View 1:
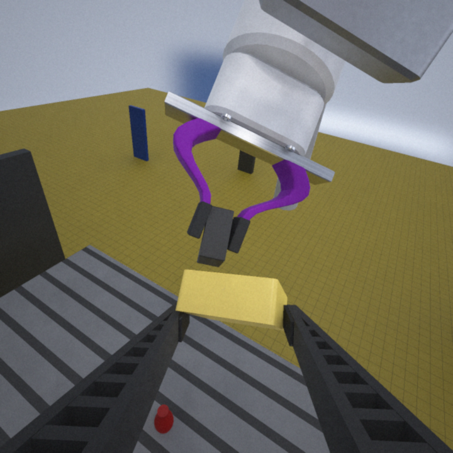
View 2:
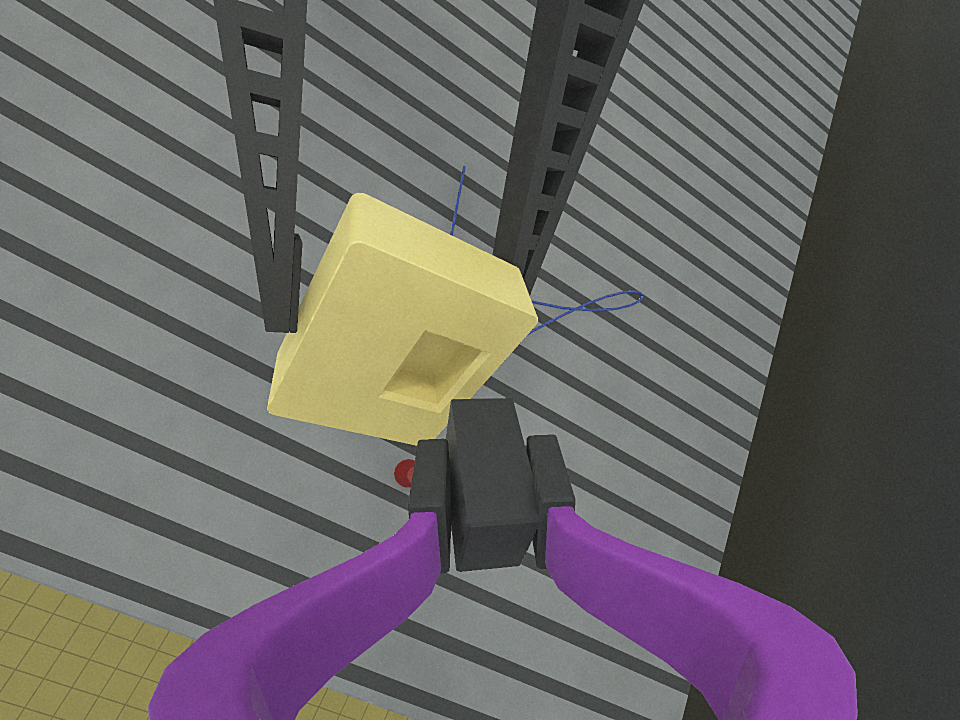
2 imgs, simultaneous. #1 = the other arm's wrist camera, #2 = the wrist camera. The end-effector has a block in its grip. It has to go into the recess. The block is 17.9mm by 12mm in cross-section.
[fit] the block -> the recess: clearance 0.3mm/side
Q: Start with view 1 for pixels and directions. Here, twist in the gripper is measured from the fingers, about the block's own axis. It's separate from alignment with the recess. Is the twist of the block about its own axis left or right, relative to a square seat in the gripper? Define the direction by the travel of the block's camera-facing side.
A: Left
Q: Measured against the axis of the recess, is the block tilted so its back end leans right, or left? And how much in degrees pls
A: Right, 1°
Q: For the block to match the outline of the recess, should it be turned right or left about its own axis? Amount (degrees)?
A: Left, 25°
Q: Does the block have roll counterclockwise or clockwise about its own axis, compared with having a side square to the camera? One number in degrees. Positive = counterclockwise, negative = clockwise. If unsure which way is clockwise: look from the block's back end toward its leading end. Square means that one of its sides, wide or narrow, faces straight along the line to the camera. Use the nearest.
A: 4
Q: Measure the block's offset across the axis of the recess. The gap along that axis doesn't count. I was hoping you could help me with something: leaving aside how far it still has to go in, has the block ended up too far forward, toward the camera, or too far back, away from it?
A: back
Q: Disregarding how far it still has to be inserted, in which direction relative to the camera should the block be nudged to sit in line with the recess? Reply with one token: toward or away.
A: toward
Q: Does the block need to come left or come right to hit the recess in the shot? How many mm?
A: Right, 9 mm
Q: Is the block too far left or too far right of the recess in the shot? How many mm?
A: Left, 9 mm
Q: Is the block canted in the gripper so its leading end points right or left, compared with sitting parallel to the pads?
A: Right
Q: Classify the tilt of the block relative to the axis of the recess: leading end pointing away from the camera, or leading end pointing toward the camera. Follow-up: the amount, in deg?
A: Away, 1°
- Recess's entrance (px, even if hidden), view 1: (225, 282)
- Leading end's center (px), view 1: (209, 262)
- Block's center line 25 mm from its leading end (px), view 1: (219, 215)
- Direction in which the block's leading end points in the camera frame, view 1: [-0.17, 0.93, -0.34]
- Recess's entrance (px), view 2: (433, 375)
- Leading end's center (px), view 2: (475, 425)
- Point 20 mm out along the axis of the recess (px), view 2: (444, 458)
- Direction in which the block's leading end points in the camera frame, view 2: [-0.15, -0.70, 0.70]
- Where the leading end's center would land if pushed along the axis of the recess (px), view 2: (469, 391)
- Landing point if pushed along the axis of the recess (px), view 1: (206, 281)
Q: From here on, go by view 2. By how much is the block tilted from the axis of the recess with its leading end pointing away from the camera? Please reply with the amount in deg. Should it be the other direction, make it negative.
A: 1
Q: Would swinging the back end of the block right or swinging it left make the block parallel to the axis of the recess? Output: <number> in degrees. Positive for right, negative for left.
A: 1
